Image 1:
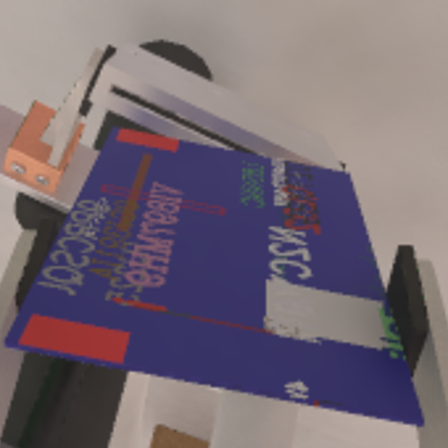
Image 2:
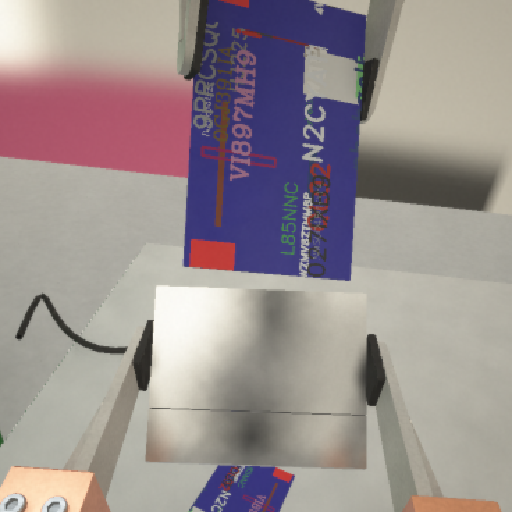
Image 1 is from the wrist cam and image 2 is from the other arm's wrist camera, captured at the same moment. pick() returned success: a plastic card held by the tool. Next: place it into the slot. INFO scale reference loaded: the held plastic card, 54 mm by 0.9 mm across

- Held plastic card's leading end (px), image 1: (231, 151)
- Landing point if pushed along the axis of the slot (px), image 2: (270, 292)
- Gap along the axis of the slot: 5.9 mm
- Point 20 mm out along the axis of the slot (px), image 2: (263, 229)
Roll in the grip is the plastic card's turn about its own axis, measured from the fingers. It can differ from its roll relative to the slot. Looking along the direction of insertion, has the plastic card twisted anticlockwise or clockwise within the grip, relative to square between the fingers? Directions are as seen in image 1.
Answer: clockwise
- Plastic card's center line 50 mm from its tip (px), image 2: (280, 112)
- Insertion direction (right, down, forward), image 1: [0.04, -0.30, 0.95]
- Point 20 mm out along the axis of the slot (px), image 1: (219, 160)
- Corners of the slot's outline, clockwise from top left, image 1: (116, 87), (323, 185), (320, 190), (114, 93)
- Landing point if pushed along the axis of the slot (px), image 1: (230, 145)
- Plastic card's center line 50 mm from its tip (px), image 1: (223, 253)
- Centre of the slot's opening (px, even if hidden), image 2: (261, 292)
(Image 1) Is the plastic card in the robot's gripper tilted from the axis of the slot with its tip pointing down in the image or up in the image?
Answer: Up
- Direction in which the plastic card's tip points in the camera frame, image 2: [-0.06, 1.00, 0.01]
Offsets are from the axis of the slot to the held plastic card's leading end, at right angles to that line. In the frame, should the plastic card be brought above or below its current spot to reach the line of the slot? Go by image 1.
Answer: Above
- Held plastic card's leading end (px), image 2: (270, 274)
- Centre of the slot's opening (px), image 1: (220, 140)
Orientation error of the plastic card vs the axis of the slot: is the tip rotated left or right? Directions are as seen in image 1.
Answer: Right
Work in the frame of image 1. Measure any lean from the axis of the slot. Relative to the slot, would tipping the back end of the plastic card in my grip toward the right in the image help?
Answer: Yes
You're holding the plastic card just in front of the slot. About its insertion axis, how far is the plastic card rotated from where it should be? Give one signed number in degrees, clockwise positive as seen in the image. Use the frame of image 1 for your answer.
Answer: -15°
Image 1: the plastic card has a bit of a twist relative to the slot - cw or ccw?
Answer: ccw
